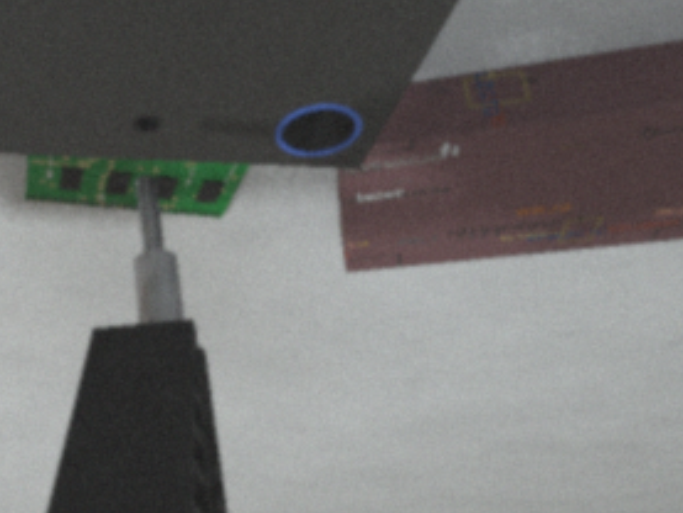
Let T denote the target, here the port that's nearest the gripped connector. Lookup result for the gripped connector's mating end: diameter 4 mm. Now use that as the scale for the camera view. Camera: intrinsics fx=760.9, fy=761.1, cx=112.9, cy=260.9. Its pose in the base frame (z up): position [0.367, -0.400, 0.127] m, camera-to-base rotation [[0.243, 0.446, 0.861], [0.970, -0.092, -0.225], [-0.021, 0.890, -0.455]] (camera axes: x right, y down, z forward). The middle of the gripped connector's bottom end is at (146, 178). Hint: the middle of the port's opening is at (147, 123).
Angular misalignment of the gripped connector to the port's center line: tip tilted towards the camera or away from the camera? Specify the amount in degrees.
away, 1 degree
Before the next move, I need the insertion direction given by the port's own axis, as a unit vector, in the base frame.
[0.00, 0.00, -1.00]
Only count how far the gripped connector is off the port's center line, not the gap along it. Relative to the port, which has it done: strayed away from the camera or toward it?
toward
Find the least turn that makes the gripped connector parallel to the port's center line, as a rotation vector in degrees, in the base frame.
[5, 0, 0]
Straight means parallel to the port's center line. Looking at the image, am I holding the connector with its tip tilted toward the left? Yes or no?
Yes
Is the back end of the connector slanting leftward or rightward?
It slants rightward.
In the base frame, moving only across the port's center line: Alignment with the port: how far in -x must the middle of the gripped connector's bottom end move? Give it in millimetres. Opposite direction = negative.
-1.8
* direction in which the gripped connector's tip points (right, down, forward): [-0.07, -0.88, 0.47]
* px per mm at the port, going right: 4.9
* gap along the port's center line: 14.5 mm
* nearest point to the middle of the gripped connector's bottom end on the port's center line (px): (147, 183)
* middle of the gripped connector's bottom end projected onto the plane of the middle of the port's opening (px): (146, 118)
